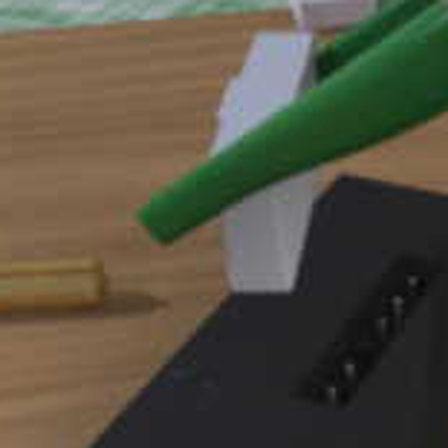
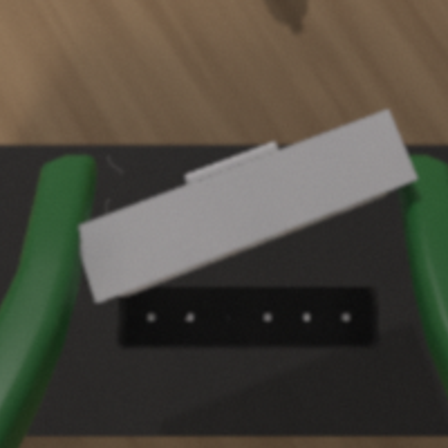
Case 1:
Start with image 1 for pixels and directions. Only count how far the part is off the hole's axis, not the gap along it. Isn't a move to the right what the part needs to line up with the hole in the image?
Yes

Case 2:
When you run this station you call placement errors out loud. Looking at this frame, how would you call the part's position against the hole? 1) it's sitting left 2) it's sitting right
1

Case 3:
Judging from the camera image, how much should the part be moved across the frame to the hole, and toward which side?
12 mm toward the right

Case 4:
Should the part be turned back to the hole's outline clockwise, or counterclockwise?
clockwise

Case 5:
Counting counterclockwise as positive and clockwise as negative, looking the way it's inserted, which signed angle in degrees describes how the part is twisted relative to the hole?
20°

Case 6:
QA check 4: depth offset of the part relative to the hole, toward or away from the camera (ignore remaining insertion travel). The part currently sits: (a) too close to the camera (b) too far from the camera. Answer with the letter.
b

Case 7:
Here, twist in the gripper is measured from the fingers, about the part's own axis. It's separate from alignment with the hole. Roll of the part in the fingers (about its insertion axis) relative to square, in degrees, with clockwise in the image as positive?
-20°

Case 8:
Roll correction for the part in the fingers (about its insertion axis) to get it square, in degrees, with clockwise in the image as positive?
20°

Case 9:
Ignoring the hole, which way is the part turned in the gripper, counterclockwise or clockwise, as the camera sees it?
It's turned counterclockwise in the gripper.
